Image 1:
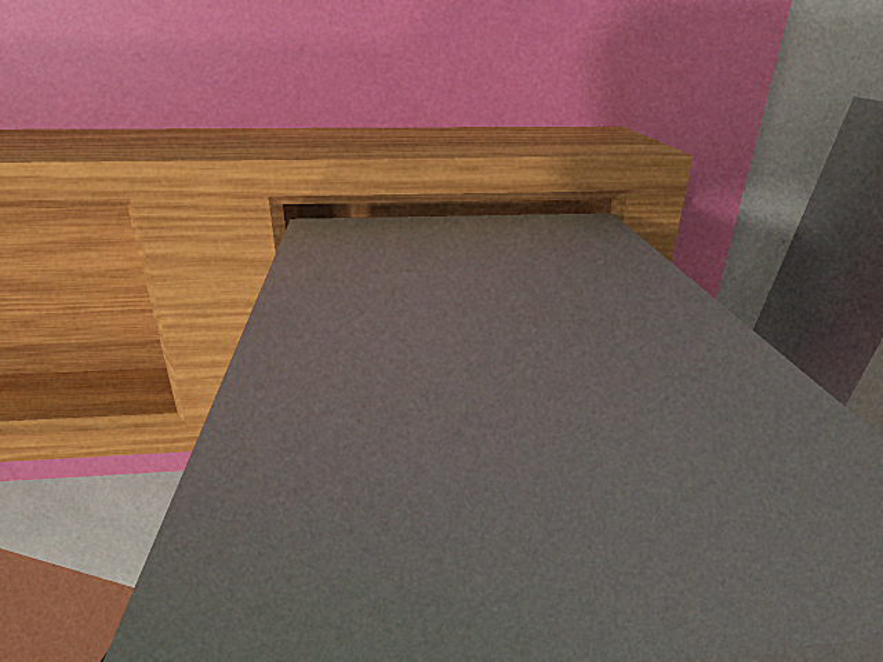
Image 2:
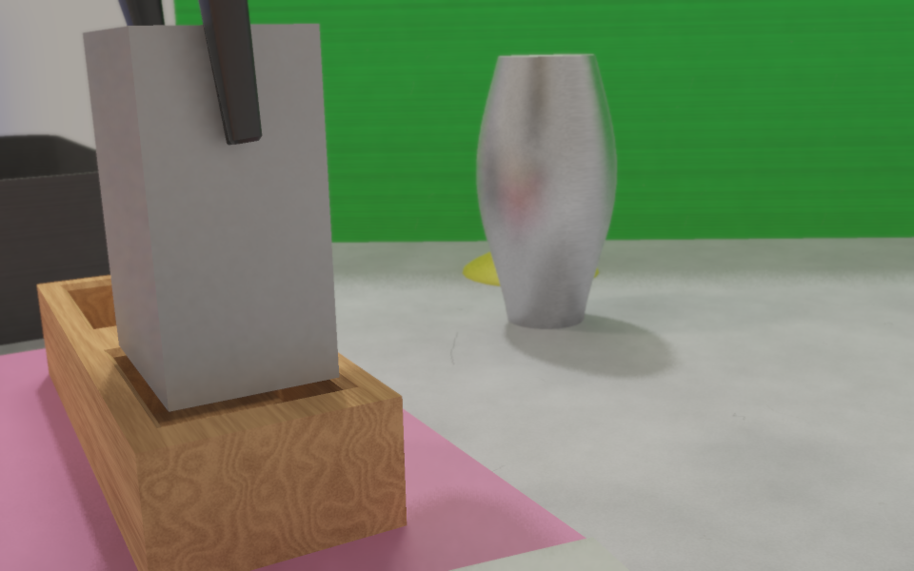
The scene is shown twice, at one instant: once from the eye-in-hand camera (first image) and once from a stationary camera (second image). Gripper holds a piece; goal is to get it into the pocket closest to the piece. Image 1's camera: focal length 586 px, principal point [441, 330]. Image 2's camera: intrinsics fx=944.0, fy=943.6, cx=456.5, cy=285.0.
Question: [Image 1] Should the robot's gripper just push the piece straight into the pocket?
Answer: Yes. It's lined up and straight, so slide it straight in.
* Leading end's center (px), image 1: [452, 317]
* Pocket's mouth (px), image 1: [450, 313]
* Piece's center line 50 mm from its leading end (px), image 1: [499, 501]
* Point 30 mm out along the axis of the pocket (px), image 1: [473, 398]
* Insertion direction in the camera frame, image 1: [-0.10, -0.47, 0.88]
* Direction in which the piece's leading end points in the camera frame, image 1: [-0.10, -0.47, 0.88]
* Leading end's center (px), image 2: [222, 360]
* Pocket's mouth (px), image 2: [222, 367]
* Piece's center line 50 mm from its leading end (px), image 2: [205, 168]
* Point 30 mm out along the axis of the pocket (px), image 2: [213, 255]
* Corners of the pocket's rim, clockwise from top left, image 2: [112, 350], [266, 325], [347, 386], [163, 423]
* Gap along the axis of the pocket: 2.0 mm
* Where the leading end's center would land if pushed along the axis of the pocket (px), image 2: [223, 367]
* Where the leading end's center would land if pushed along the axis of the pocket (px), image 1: [451, 313]
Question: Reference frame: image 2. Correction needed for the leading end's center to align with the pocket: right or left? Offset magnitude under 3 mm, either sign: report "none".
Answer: none
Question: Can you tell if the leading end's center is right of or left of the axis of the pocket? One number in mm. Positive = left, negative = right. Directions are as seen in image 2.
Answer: 0.0
